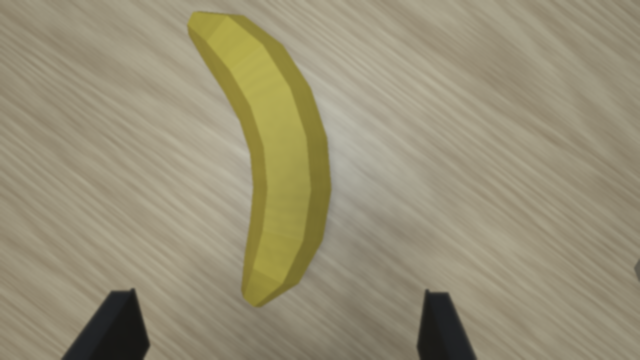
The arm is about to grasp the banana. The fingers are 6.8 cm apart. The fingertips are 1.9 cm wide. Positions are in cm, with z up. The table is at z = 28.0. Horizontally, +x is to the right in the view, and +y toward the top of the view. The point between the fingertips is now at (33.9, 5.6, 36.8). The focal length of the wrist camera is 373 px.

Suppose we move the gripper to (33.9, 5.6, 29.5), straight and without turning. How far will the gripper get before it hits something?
All the way

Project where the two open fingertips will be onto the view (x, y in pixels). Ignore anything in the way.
(222, 255) and (377, 255)
